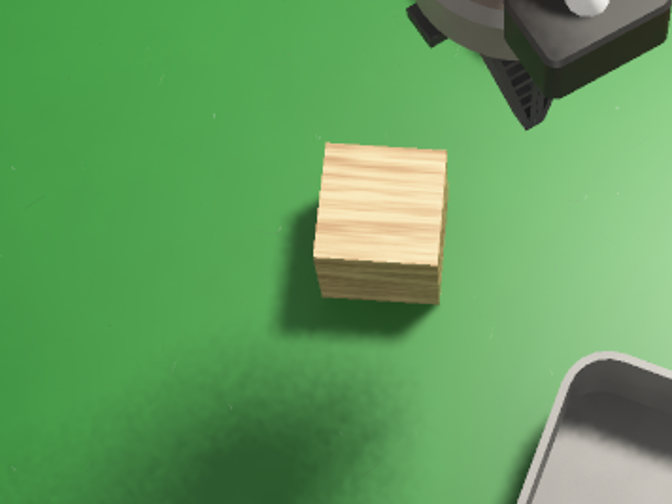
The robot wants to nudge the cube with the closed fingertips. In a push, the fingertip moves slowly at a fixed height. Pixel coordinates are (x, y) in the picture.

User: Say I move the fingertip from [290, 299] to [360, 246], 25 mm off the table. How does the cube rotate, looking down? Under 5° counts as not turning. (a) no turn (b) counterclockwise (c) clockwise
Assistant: a
